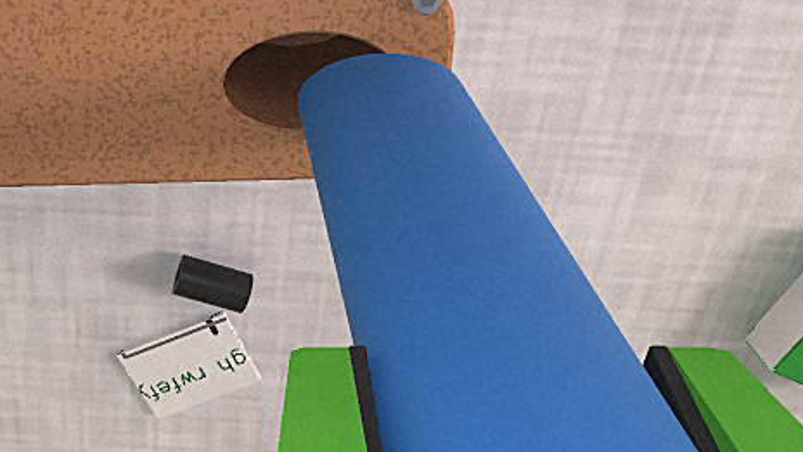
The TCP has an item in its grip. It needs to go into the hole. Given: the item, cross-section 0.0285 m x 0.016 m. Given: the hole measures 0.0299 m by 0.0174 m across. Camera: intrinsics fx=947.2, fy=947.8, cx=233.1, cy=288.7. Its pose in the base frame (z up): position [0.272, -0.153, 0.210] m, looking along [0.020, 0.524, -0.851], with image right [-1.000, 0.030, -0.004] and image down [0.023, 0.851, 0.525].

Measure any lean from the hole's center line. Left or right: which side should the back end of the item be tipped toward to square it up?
Left
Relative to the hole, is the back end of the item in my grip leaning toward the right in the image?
Yes
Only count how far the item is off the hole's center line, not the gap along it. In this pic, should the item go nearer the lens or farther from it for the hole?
Nearer
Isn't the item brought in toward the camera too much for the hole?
No
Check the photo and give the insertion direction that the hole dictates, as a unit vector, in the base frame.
[0.00, 0.00, -1.00]
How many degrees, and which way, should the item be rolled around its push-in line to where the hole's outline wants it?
2° counterclockwise.
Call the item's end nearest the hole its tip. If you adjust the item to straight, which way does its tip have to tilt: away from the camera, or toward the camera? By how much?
Away from the camera, 2 degrees
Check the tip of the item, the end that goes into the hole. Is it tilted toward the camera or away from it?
Toward the camera
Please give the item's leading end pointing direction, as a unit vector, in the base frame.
[0.04, -0.03, -1.00]
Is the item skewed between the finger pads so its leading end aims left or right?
left
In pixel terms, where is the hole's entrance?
(309, 83)
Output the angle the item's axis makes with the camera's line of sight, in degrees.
24
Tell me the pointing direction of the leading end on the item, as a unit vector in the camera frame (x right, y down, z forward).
[-0.03, -0.55, 0.84]
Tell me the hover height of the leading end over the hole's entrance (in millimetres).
4.9
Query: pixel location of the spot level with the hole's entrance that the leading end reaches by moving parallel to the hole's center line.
(377, 89)
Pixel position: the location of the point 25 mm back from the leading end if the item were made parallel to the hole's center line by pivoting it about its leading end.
(402, 159)
